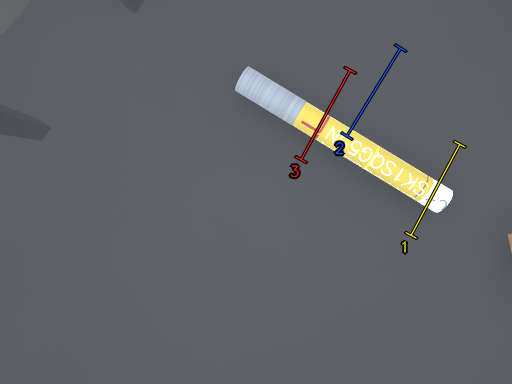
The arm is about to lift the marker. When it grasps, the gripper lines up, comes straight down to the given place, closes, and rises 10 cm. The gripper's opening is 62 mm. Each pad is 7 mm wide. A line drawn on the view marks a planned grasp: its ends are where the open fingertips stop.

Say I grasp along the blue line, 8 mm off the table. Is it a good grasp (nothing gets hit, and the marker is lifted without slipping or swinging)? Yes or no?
No

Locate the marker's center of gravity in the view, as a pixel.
(341, 139)
